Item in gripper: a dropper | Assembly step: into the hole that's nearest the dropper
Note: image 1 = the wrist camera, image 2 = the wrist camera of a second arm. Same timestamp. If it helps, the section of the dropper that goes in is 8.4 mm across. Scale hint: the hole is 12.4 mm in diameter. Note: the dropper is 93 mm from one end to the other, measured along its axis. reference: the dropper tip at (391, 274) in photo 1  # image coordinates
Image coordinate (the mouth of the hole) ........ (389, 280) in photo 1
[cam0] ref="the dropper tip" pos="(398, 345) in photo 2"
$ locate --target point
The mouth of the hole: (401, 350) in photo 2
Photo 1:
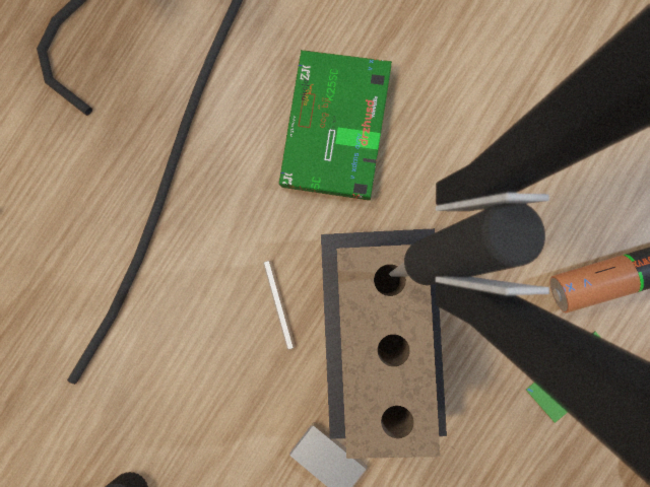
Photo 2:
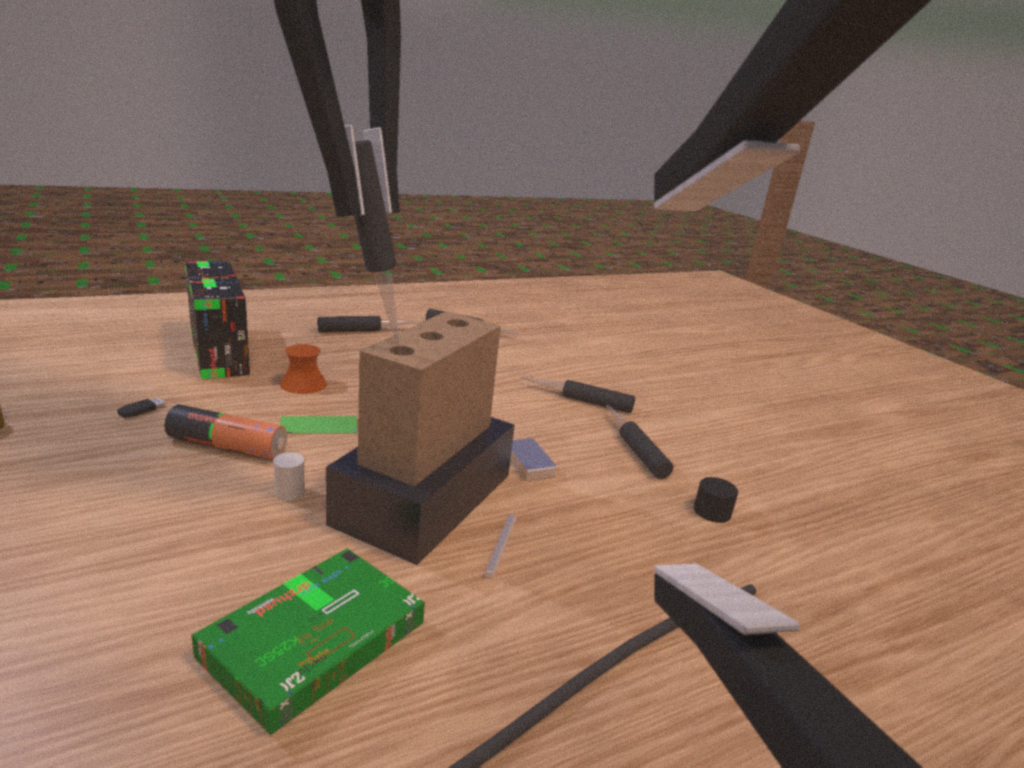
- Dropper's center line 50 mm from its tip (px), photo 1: (440, 257)
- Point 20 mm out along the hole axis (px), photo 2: (403, 311)
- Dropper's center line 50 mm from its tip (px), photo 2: (376, 241)
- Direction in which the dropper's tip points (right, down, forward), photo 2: [0.14, 0.92, 0.38]
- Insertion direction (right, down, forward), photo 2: [-0.11, 0.90, 0.41]
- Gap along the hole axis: 3 mm
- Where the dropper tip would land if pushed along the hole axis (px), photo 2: (398, 351)
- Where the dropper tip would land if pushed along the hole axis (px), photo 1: (391, 274)
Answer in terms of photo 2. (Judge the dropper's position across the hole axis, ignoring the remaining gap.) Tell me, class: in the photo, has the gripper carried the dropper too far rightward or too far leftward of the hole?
It has carried it too far leftward.
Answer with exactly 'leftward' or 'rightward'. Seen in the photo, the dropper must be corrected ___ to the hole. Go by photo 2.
rightward
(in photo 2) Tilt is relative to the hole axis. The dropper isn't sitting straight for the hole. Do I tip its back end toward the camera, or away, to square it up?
Toward
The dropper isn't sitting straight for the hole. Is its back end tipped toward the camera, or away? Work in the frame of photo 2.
Away
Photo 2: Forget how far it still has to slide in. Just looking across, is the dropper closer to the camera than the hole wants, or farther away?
closer
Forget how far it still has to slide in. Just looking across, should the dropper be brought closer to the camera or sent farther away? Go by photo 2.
farther away
